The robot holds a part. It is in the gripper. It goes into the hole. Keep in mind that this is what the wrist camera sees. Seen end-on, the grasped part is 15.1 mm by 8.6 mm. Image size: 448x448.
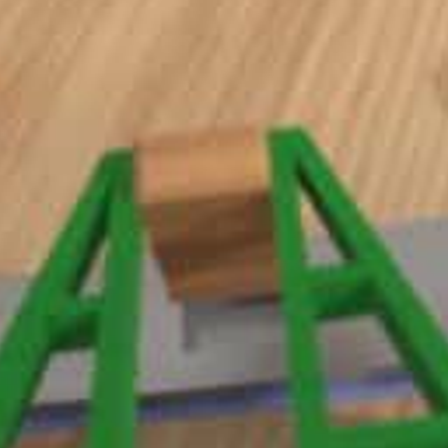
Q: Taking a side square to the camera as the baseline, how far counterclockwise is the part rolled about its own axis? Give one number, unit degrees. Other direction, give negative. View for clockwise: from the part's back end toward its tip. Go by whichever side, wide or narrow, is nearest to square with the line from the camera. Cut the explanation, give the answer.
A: -8
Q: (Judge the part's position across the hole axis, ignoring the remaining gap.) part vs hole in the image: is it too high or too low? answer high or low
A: low
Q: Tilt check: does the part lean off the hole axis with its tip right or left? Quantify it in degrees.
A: Left, 10°
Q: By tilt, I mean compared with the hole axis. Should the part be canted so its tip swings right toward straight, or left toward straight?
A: Right
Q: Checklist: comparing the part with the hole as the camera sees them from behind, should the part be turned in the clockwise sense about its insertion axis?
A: Yes
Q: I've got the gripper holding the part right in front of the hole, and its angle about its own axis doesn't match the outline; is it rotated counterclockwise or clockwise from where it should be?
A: It's rotated 4° counterclockwise from where it should be.
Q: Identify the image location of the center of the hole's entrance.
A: [234, 317]
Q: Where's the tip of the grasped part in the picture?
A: [228, 271]
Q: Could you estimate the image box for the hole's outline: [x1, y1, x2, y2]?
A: [182, 282, 287, 353]
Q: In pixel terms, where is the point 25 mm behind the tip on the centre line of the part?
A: [203, 175]
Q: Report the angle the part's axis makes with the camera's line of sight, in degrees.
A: 27°
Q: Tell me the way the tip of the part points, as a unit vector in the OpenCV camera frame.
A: [0.13, 0.55, 0.82]
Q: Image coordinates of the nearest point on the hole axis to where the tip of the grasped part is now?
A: [196, 265]
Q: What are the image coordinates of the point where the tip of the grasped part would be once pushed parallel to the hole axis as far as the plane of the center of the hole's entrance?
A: [263, 323]
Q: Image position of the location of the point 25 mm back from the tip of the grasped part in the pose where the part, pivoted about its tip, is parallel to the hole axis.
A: [167, 181]
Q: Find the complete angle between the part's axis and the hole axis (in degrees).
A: 10°
